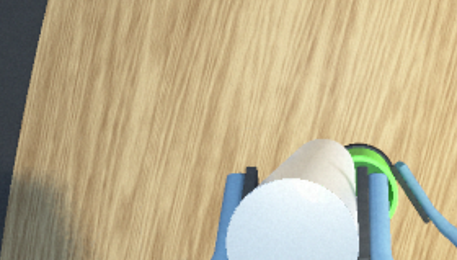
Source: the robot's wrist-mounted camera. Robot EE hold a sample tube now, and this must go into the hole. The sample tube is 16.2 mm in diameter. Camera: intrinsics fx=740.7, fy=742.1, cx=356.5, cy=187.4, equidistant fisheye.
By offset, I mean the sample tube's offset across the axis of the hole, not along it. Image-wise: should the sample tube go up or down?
Down

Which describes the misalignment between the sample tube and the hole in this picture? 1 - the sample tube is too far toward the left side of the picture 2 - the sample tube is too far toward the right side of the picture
1
